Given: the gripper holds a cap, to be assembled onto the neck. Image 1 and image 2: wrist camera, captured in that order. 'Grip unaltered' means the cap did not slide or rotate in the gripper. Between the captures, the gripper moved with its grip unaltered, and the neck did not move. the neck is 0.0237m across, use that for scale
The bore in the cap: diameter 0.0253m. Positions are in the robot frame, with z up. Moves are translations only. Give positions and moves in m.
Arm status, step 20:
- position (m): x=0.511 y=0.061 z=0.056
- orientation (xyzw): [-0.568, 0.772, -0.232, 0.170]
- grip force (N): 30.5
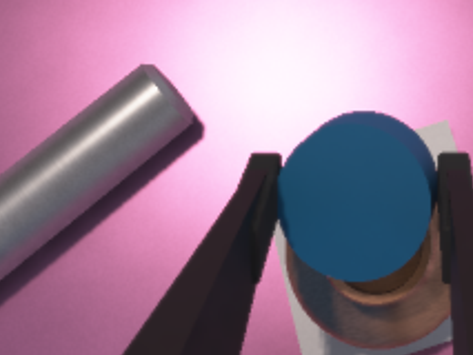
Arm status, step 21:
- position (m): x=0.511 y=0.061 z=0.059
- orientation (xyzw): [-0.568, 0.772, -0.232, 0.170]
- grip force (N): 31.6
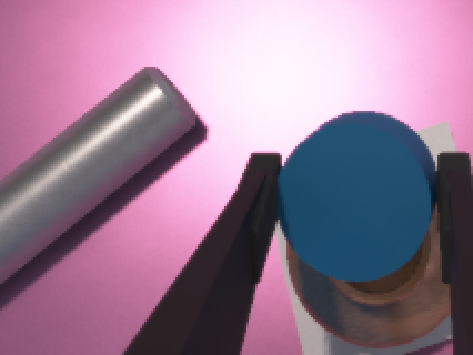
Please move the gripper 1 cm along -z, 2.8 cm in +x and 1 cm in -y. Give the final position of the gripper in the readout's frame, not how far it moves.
x=0.539 y=0.051 z=0.049

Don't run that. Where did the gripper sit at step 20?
x=0.511 y=0.061 z=0.056
